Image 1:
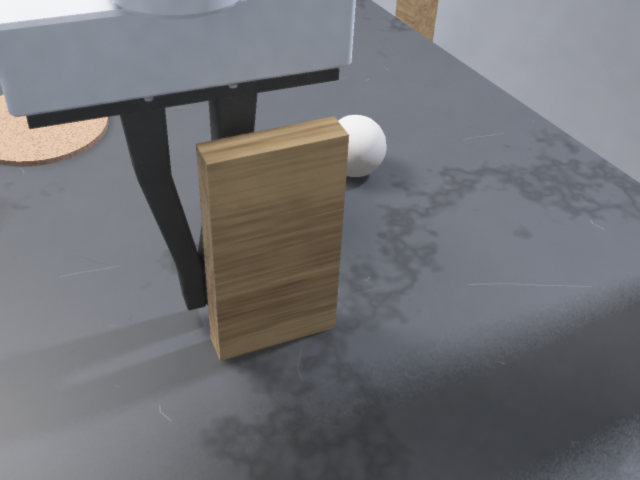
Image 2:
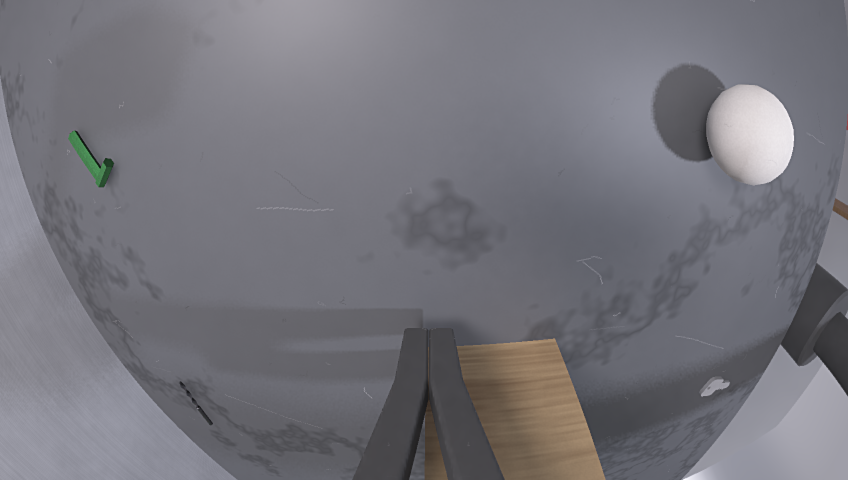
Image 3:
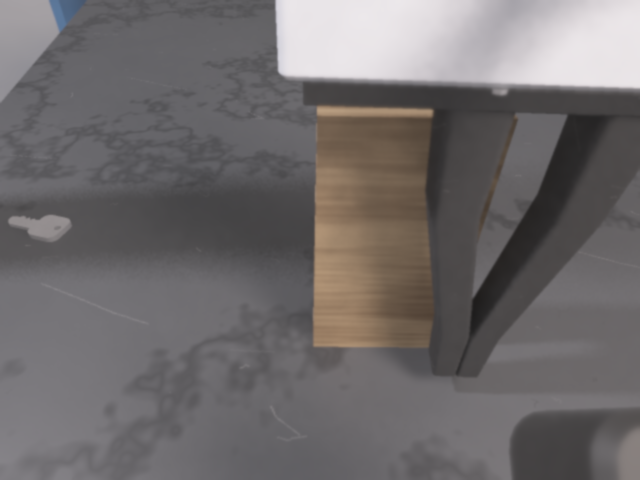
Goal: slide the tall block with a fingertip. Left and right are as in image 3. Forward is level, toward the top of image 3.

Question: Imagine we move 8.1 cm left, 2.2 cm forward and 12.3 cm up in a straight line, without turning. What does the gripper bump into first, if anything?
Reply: The tall block
